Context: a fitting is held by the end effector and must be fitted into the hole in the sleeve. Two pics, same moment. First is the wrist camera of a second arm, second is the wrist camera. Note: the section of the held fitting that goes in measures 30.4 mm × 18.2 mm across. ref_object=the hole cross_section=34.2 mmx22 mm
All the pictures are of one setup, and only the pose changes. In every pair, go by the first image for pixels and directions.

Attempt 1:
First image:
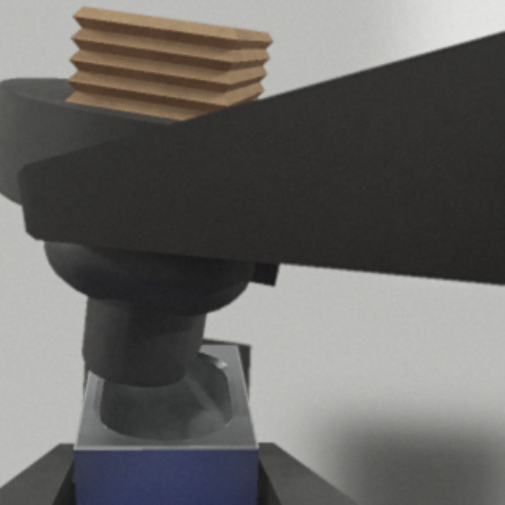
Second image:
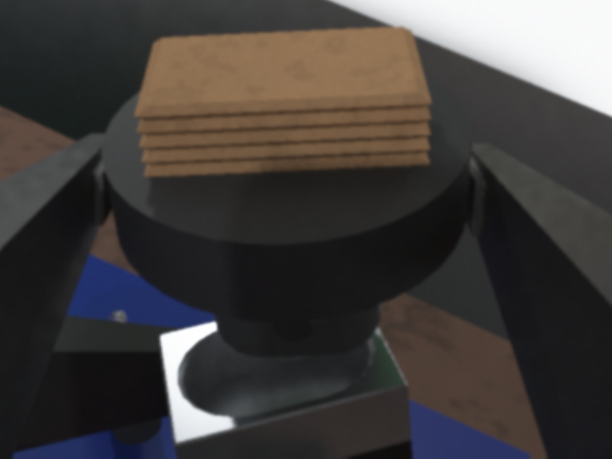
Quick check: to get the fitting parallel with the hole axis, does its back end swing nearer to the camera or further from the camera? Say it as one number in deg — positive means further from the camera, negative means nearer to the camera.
-1

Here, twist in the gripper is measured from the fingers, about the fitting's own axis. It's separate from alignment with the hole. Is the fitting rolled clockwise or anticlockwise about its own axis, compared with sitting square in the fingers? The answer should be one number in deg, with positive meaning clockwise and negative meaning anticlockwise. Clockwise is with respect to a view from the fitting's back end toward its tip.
-1
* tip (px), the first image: (143,354)

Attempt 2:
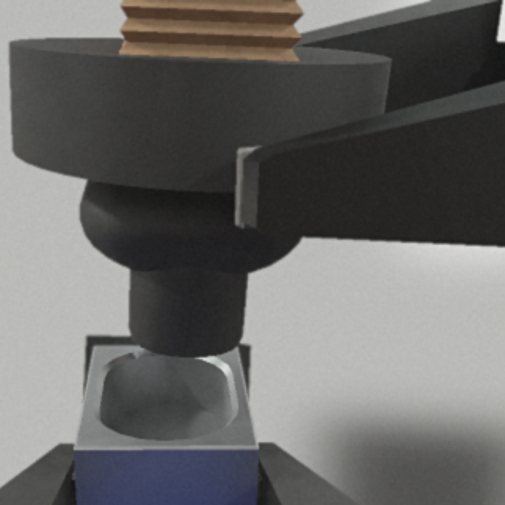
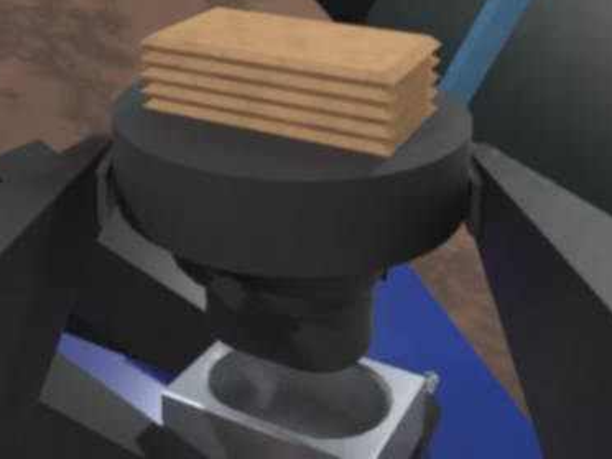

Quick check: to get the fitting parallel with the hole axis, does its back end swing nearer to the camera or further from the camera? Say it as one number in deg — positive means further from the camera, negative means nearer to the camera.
0

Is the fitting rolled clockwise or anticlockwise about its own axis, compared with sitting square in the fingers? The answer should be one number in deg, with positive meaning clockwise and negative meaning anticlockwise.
+26
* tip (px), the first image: (183,323)

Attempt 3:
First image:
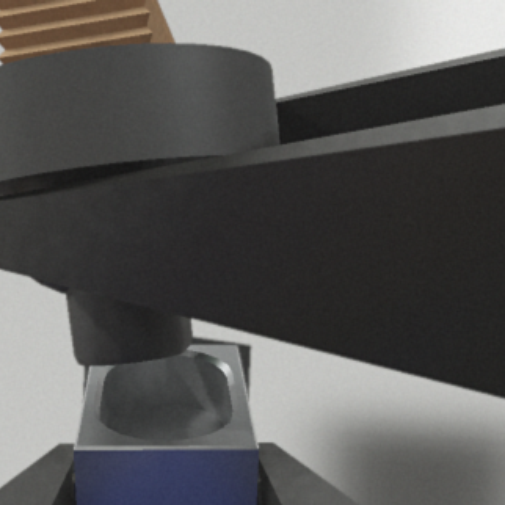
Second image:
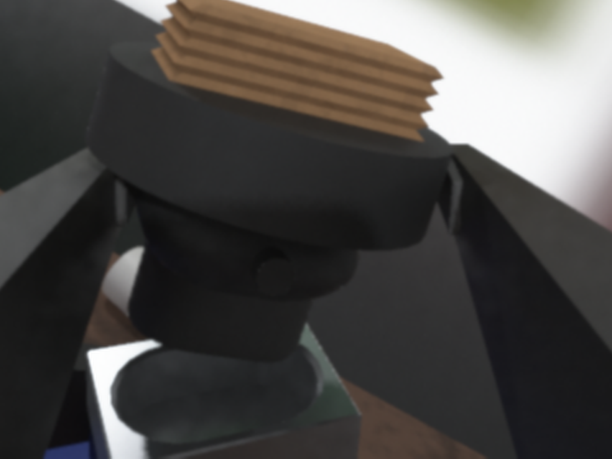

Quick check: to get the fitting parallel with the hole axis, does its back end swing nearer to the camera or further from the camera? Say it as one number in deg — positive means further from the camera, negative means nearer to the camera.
-17

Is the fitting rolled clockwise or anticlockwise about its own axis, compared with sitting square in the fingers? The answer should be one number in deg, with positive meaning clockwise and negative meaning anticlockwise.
-17
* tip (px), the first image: (137,353)

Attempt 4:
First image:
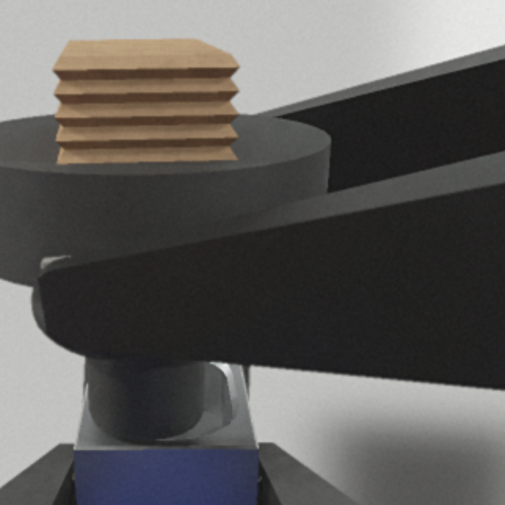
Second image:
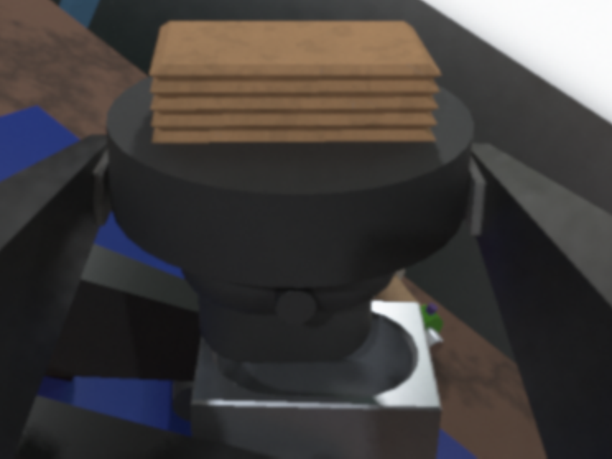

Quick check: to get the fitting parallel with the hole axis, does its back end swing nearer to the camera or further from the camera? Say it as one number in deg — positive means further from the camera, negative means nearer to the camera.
0

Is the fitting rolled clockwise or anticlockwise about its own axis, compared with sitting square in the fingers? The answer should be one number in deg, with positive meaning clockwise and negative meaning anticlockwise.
-4
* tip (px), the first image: (144,398)
